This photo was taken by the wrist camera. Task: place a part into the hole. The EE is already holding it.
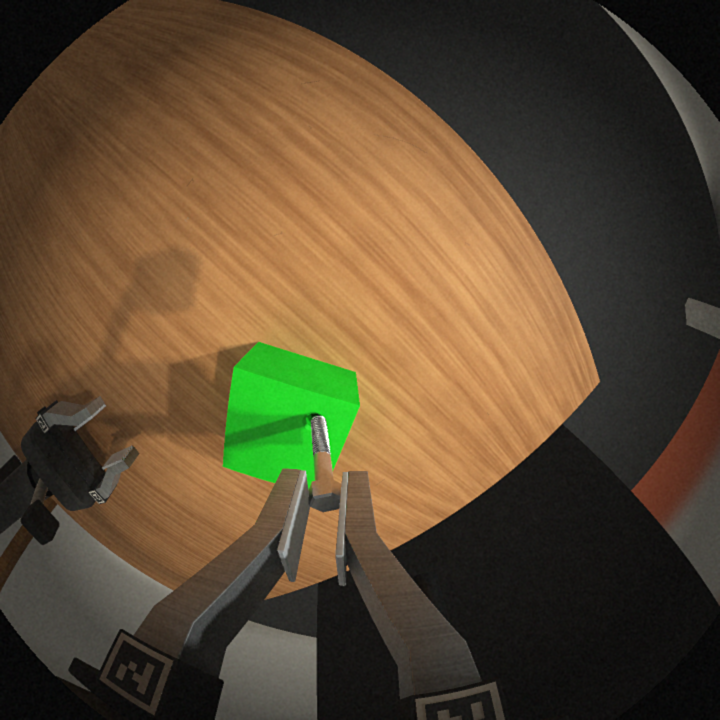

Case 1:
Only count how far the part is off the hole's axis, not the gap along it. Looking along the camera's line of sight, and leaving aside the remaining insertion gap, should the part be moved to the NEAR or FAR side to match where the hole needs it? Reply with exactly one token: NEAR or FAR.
FAR
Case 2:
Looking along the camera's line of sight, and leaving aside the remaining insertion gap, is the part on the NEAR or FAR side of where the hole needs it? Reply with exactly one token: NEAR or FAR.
NEAR
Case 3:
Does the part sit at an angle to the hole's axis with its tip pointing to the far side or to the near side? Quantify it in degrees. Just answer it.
near side, 7 deg
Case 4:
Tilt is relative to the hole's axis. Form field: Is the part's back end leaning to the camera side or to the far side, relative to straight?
The back end leans 7° to the far side.
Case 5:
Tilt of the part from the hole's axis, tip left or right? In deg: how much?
left, 8 deg
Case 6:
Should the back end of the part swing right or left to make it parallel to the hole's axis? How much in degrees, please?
left, 8 deg
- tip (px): (318, 421)
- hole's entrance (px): (314, 422)
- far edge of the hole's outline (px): (313, 429)
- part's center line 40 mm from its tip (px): (324, 485)
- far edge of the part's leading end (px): (317, 426)
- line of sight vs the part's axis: 41 deg
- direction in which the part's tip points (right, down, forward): [-0.18, -0.49, 0.85]
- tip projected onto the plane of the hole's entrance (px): (319, 416)
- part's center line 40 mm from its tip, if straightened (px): (311, 476)
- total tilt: 10 deg
